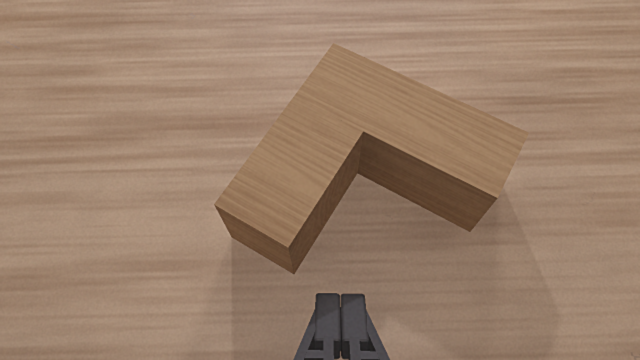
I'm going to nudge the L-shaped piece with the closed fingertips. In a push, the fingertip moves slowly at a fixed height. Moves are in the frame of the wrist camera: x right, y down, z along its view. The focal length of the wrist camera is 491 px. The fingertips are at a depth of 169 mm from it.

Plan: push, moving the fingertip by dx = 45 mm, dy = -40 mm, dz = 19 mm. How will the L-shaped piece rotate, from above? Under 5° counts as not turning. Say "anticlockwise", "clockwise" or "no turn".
anticlockwise

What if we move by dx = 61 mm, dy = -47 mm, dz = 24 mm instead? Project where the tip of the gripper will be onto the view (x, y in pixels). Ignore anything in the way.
[491, 166]

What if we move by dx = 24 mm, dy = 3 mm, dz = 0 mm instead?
[410, 311]
